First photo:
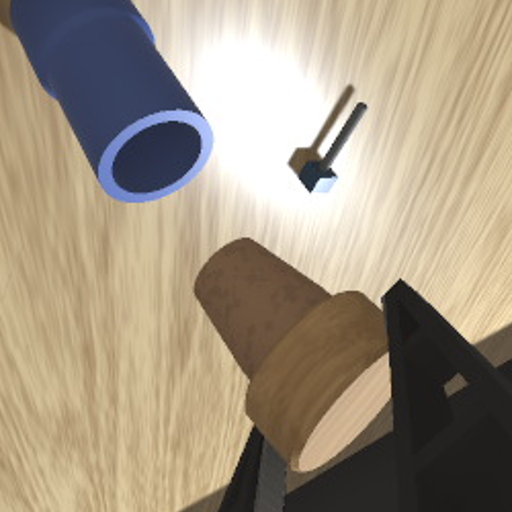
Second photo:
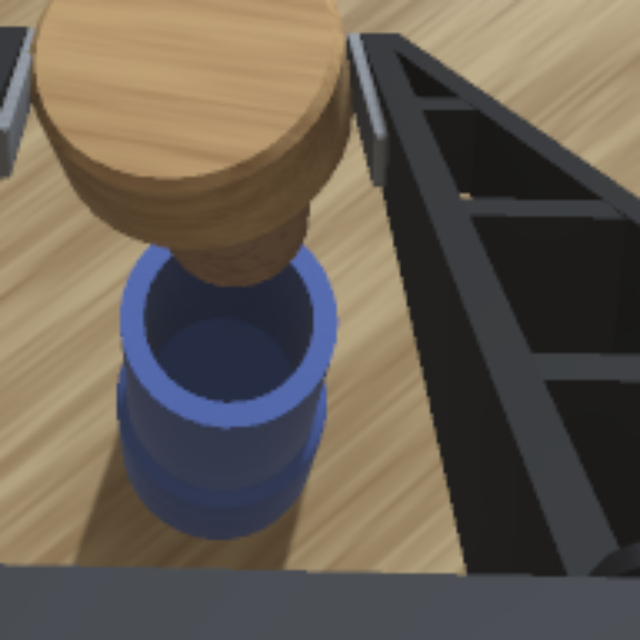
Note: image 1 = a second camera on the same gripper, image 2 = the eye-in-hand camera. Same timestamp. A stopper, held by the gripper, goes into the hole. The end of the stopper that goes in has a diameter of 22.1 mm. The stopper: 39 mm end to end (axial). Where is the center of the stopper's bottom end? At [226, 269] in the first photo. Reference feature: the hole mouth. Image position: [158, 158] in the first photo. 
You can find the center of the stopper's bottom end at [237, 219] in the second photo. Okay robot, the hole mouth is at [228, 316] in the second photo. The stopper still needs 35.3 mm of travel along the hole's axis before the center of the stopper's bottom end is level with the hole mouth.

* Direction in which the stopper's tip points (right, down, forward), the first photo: [-0.66, -0.53, 0.54]
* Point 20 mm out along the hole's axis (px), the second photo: [233, 267]
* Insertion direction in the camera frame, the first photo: [-0.51, -0.64, 0.57]
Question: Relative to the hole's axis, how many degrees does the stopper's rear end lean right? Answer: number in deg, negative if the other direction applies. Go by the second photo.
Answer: -10
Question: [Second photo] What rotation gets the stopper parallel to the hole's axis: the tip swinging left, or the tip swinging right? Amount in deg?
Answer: 10 degrees left
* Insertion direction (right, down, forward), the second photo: [0.00, 0.51, 0.86]
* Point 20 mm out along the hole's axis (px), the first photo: [193, 217]
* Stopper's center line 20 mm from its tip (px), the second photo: [210, 136]
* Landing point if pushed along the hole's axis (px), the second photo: [228, 313]
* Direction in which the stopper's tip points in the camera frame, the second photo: [0.17, 0.58, 0.80]
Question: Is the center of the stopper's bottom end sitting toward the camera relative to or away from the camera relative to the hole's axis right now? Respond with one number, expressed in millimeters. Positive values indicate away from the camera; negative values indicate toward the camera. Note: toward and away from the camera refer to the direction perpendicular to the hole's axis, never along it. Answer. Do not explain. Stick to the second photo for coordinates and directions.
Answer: 0.5
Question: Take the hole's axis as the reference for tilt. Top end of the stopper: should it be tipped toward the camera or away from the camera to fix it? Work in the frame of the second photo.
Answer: toward
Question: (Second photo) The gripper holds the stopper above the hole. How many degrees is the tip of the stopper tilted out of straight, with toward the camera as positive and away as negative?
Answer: +4°
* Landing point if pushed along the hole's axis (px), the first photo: [159, 159]
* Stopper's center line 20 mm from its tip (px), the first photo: [289, 335]
